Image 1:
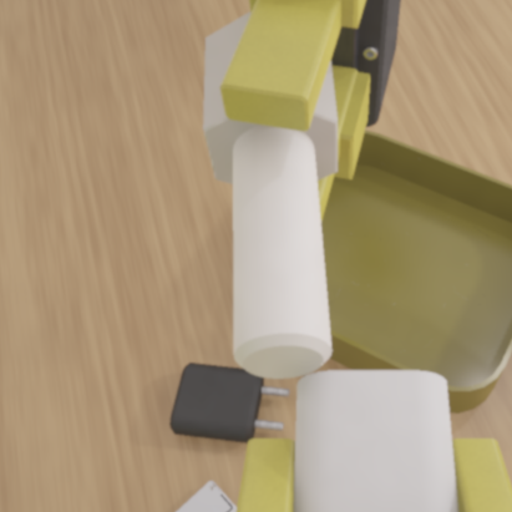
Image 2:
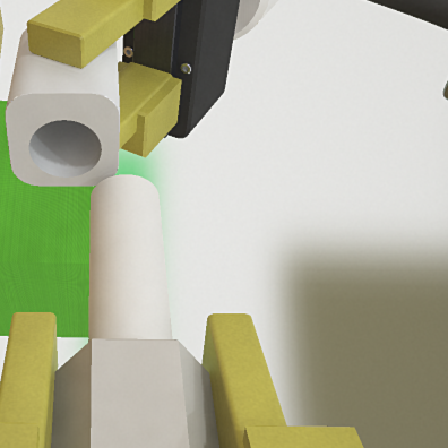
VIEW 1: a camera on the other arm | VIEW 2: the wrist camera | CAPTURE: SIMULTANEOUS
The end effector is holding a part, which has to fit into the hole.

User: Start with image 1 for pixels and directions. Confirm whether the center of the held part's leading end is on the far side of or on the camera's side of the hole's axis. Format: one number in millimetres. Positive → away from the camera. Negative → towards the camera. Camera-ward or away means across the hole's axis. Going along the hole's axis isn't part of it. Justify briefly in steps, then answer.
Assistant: Image 1: tip at (283, 362), hole at (359, 396)
Image 2: tip at (124, 194), hole at (65, 149)
Let g be the gap along the axis, d the offset away from image 1's camera, and s the offset to the right in image 1
s ≈ -18.1 mm
In image 1 it looks 7.7 mm out along the axis: 0.94 g - 0.35 d - 0.02 s = 7.7
In image 2 it looks 20.3 mm across the axis (right is positive): -0.99 d - 0.11 s = 20.3
Solving: g = 0.9 mm, d = -18.5 mm
=> -18.5
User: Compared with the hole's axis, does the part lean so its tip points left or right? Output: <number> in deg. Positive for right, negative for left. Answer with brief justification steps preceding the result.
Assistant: Tip at (283, 362)
50 mm back along its center line: (275, 189)
If it were straight, that would be at (290, 188)
The difference has a component of 15.3 px left
At about 3.78 px/mm, that's 15.3 / 3.78 = 4.0 mm
Its back end leans asin(4.0 / 50) = 5° that way, so its tip points right
=> 5
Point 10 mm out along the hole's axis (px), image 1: (358, 359)
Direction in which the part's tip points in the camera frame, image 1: [0.08, 0.86, -0.50]
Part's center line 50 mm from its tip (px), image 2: (129, 329)
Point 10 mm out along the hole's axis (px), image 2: (63, 170)
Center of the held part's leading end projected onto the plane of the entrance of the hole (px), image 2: (124, 192)
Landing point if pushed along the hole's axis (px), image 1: (283, 366)
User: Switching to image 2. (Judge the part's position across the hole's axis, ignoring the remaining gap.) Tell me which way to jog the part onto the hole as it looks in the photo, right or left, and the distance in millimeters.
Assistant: Left, 19.0 millimeters
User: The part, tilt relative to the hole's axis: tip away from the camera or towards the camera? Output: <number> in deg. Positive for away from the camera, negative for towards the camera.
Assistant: -5
